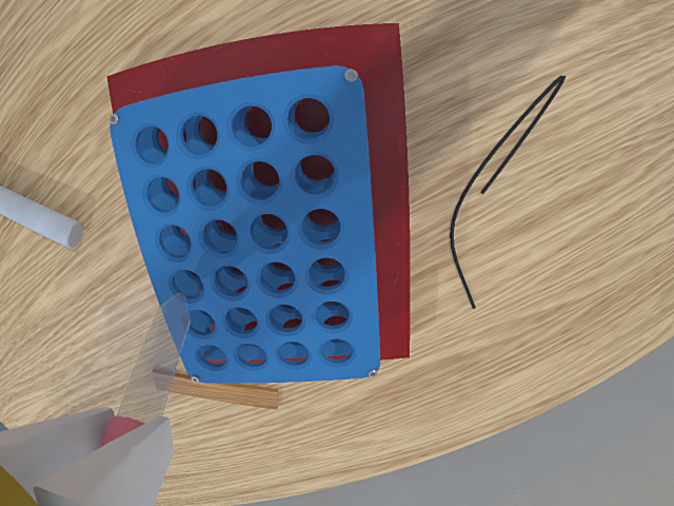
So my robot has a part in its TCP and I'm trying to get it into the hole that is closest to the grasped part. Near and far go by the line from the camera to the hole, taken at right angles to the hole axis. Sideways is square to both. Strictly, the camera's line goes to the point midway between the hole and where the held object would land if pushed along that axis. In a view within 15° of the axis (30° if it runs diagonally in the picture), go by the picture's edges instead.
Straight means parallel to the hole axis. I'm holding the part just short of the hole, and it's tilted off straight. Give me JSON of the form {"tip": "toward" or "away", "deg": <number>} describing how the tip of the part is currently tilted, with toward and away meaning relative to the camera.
{"tip": "toward", "deg": 5}
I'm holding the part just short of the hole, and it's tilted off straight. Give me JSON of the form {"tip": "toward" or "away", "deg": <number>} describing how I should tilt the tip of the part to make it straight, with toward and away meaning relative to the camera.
{"tip": "away", "deg": 5}
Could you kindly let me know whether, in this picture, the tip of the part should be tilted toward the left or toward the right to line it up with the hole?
The tip should be tilted toward the right.
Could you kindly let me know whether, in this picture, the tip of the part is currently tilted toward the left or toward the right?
The tip is tilted toward the left.
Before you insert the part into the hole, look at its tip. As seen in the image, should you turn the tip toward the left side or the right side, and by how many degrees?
The right side, 9 degrees
